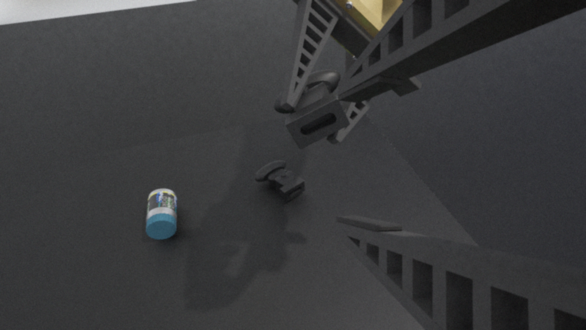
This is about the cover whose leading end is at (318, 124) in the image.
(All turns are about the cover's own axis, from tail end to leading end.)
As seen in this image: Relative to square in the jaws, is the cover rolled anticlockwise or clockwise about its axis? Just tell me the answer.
Clockwise

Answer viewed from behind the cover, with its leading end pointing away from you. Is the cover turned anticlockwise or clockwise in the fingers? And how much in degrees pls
24° anticlockwise

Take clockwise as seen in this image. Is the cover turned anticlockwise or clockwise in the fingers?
Clockwise

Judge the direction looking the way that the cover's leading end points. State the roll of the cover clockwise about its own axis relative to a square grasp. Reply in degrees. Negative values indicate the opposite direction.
-24
